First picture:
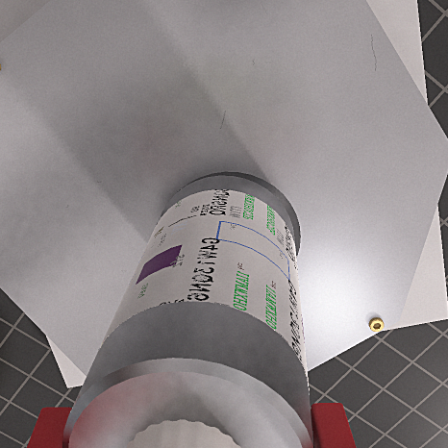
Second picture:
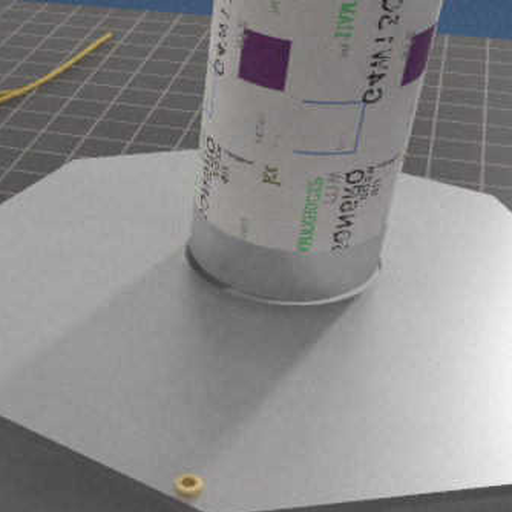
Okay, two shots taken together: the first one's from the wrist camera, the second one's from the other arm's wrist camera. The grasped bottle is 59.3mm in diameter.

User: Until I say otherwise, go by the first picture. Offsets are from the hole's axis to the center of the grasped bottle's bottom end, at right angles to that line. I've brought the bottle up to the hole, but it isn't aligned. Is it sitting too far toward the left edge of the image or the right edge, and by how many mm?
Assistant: The left edge, 1.6 mm

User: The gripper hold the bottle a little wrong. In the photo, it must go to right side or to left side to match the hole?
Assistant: Right side

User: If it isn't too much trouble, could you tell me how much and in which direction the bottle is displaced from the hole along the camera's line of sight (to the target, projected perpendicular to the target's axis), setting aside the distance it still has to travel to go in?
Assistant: 0.9 mm toward the camera

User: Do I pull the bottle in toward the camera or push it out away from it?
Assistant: Push it out away from the camera, 0.9 mm.

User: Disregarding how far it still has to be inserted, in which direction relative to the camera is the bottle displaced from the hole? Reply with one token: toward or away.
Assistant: toward

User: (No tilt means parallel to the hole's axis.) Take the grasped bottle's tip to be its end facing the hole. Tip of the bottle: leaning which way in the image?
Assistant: Right

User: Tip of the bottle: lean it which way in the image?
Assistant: Left

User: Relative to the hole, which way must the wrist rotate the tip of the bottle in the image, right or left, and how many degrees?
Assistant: Left, 3 degrees
